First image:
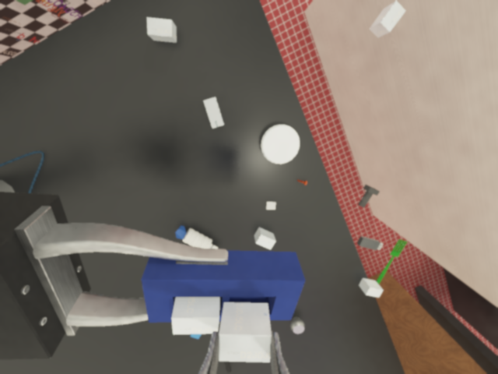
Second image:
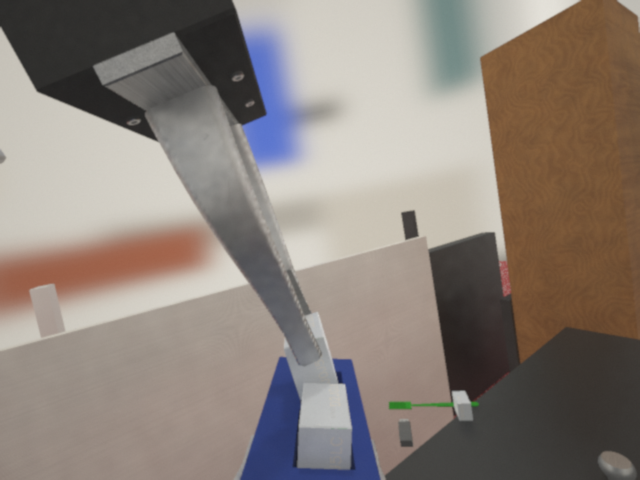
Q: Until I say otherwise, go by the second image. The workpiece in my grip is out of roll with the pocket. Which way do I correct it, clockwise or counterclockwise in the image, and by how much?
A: Clockwise, by 5°.
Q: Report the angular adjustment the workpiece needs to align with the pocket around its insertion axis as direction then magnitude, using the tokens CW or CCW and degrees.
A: CW 5
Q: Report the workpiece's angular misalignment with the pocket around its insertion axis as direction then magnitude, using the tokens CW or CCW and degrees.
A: CCW 5
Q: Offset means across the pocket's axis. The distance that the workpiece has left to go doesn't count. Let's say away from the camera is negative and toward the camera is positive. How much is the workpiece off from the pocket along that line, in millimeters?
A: +5.3 mm
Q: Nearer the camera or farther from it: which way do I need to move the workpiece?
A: Farther from it.
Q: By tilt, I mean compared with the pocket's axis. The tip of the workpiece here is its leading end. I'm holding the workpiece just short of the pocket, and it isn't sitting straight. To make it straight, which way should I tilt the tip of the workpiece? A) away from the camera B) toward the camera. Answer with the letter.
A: B
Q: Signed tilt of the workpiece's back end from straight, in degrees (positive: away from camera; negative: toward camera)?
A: -8°
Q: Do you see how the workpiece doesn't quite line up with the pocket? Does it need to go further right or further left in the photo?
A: It needs to go further right.
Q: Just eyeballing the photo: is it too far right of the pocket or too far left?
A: It's too far left.
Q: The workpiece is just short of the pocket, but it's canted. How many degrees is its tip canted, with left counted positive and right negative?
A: -18°
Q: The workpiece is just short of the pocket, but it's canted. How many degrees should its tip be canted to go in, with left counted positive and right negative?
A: +18°
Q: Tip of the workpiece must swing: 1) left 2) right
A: 1
